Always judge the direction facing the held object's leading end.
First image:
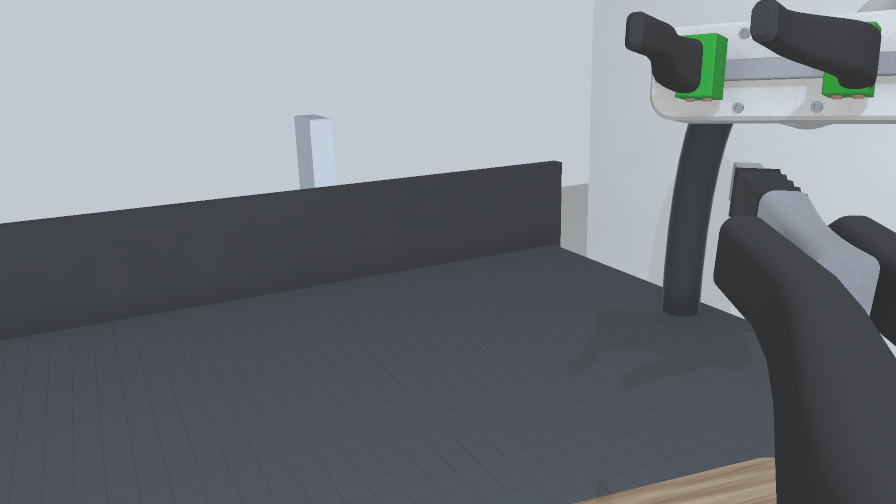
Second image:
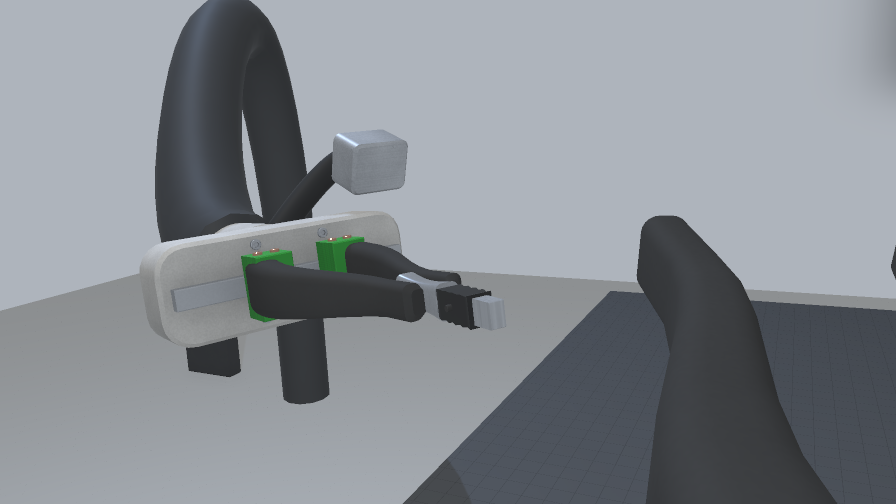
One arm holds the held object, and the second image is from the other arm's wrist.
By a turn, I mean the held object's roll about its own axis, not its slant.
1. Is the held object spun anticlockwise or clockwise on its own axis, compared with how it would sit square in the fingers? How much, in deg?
0°
